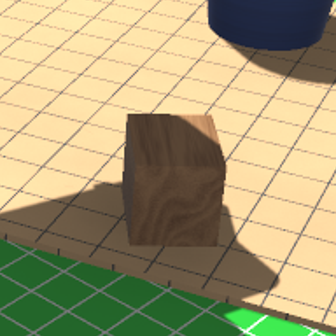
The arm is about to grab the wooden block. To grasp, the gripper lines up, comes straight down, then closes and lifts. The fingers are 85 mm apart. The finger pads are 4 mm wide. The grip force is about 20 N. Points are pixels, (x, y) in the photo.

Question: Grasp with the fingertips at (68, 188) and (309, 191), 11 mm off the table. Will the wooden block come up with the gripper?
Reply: Yes
